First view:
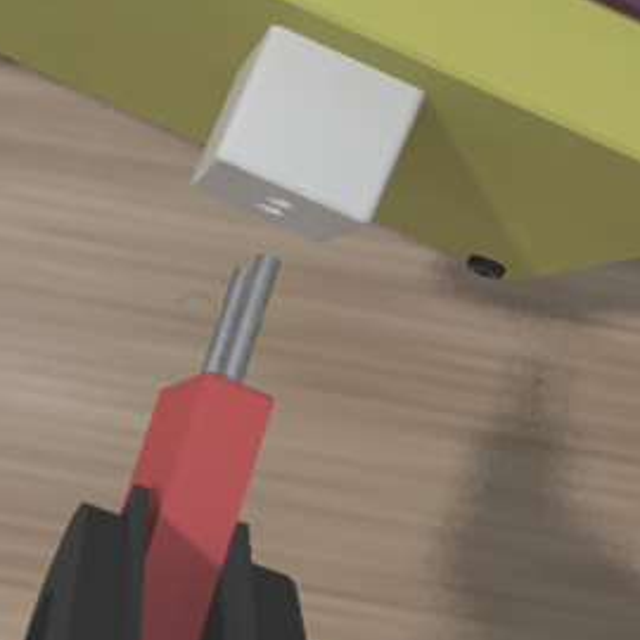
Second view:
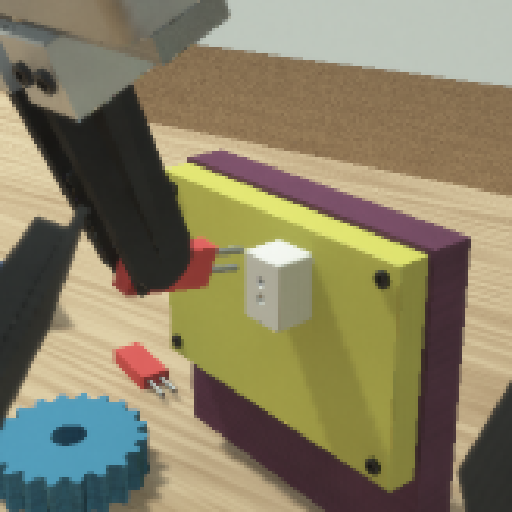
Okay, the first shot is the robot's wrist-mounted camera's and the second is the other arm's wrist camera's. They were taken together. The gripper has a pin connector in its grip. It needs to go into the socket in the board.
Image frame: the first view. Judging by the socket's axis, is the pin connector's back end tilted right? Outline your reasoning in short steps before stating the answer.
Leading end at [257, 265]
20 mm back along its center line: [184, 489]
If it were straight, that would be at [162, 483]
The difference has a component of 22.3 px right
At about 12.2 px/mm, that's 22.3 / 12.2 = 1.8 mm
Its back end leans asin(1.8 / 20) = 5° that way, so its leading end points left
Final answer: yes

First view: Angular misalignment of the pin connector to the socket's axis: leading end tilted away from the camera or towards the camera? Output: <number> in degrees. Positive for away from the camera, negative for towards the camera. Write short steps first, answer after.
If it were straight, the pin connector would be seen about 82° from end-on
It's seen about 71° from end-on
Its back end leans 82 - 71 = 11° towards the camera, so its leading end points away from the camera
Final answer: +11

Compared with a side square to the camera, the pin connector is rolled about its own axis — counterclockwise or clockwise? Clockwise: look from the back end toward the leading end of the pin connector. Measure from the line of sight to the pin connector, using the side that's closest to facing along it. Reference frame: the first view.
clockwise

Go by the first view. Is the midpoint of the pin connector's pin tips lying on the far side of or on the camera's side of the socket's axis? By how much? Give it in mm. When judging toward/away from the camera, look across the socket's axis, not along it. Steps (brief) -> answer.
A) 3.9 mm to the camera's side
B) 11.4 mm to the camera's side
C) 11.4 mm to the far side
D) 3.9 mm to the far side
The first view: leading end at [257, 265], socket at [272, 204]
The second view: leading end at [238, 258], socket at [260, 291]
Let g be the gap along the axis, d the offset away from the first view's camera, and s the offset to the right in the first view
s ≈ 0.9 mm
In the first view it looks 5.2 mm out along the axis: 0.98 g + 0.18 d = 5.2
In the second view it looks -10.0 mm across the axis (down is positive): 0.91 d + 0.41 s = -10.0
Solving: g = 7.4 mm, d = -11.4 mm
Final answer: B

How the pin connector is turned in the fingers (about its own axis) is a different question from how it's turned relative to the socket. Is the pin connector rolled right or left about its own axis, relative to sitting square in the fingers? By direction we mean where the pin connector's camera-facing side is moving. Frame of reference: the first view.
right

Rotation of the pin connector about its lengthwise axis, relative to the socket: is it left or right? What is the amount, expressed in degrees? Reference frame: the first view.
9 degrees right
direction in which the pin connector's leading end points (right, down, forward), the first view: [0.32, -0.92, 0.23]
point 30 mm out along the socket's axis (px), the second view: [170, 323]
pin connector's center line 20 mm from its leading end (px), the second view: [181, 264]
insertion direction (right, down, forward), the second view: [0.78, -0.20, 0.60]
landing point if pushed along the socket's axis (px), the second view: [259, 252]
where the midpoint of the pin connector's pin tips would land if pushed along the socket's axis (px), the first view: [291, 186]

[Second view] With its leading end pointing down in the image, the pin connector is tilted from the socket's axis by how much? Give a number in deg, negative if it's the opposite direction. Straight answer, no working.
+8

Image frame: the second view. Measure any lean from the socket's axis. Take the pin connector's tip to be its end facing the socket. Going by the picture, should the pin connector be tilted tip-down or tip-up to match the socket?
tip-up
